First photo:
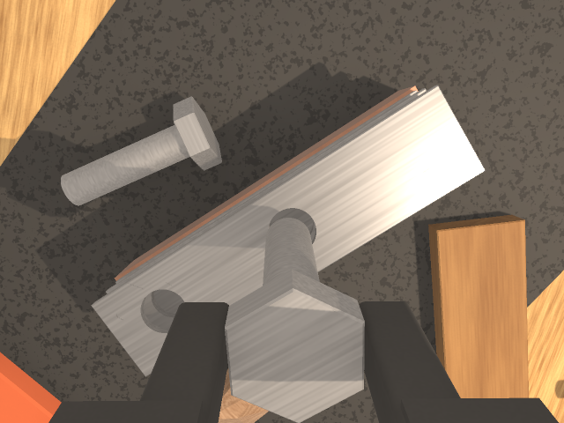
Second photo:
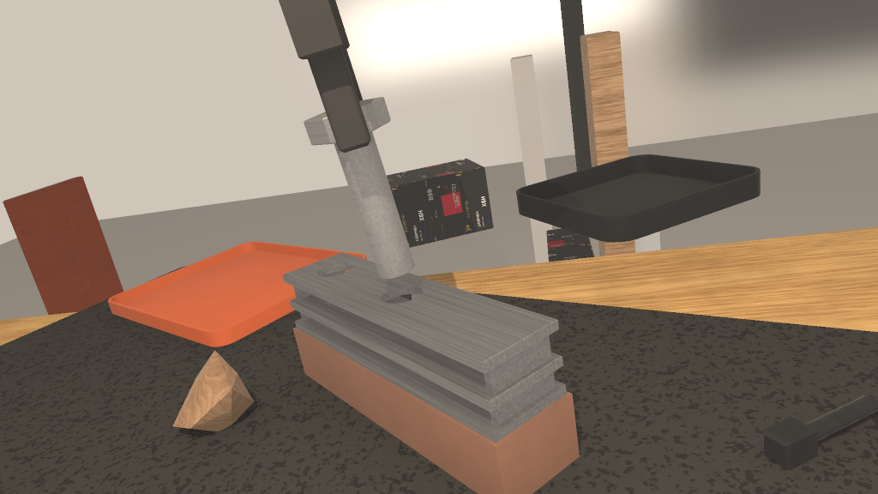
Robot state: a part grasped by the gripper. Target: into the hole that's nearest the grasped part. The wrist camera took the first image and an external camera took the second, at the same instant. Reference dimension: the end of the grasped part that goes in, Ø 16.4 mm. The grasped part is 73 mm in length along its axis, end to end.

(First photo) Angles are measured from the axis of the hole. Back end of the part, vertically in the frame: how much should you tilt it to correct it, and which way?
6°, up
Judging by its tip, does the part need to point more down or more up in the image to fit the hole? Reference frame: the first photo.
down
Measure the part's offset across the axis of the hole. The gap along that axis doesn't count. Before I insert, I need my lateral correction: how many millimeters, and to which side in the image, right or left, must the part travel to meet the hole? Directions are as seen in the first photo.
2 mm, right
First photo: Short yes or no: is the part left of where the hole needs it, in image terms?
Yes
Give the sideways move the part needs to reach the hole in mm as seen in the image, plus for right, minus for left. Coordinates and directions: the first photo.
+2 mm
